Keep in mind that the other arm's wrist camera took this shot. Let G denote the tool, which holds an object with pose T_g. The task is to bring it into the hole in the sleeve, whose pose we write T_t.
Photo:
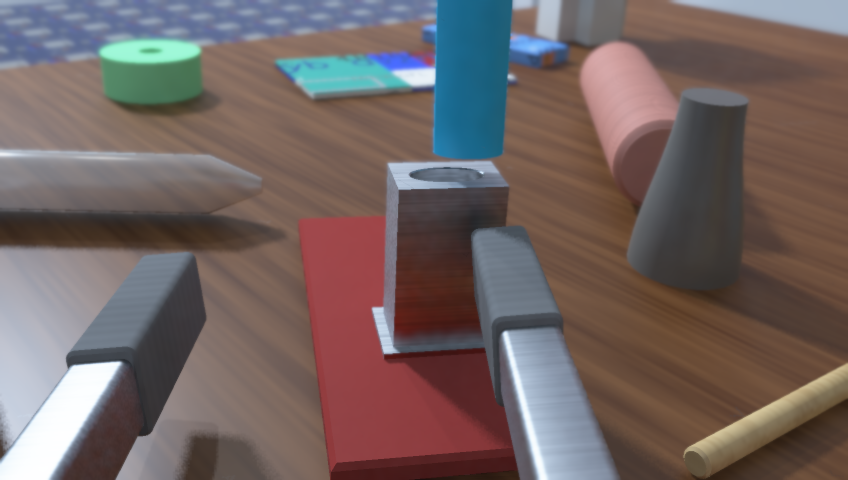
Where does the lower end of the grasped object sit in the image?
[468, 152]
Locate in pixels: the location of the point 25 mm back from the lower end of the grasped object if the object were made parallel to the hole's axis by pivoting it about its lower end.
[478, 11]
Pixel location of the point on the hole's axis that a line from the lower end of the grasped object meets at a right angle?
[448, 157]
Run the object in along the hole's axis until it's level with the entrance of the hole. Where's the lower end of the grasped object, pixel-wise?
[467, 169]
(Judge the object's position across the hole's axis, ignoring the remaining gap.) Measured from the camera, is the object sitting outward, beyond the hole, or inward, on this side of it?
Outward
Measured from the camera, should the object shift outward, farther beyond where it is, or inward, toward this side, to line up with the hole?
Inward
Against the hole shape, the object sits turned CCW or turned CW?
CW
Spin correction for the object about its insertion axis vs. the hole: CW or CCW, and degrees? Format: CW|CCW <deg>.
CCW 10.7
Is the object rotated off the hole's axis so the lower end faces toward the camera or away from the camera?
away
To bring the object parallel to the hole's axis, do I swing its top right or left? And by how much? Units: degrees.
right, 1.5°
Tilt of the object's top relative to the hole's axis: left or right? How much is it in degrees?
left, 1.5°
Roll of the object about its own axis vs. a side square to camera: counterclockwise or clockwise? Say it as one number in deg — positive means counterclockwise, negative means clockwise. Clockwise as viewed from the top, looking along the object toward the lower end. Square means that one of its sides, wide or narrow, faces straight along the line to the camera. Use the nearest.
3.3
